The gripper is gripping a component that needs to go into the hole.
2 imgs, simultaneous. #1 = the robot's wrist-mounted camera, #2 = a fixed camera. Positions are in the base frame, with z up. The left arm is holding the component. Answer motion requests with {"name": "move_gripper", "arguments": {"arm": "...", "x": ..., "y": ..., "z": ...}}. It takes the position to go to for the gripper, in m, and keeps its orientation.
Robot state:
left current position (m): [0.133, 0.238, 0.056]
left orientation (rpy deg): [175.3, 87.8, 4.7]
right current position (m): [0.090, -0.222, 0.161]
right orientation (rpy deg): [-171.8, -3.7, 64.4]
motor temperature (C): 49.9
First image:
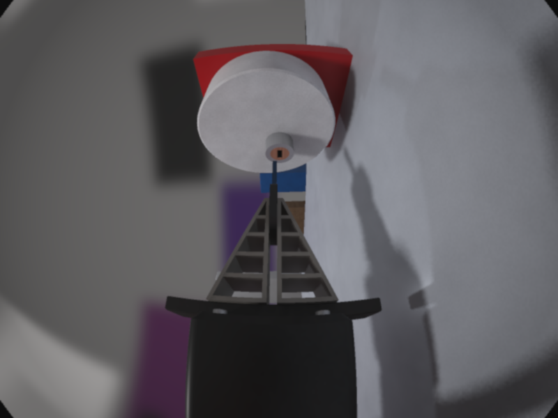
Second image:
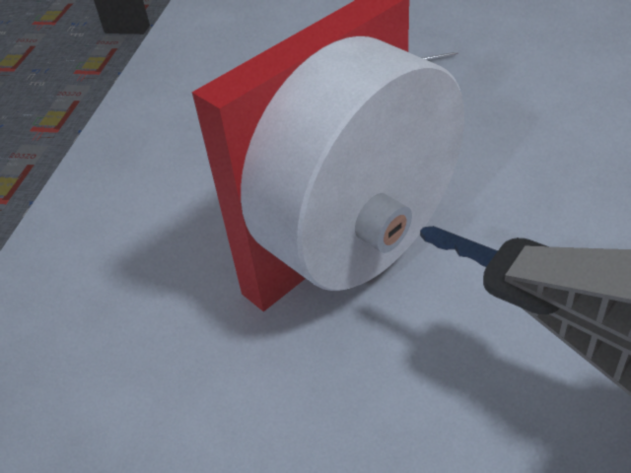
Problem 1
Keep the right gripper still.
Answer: {"name": "move_gripper", "arguments": {"arm": "right", "x": 0.090, "y": -0.222, "z": 0.161}}
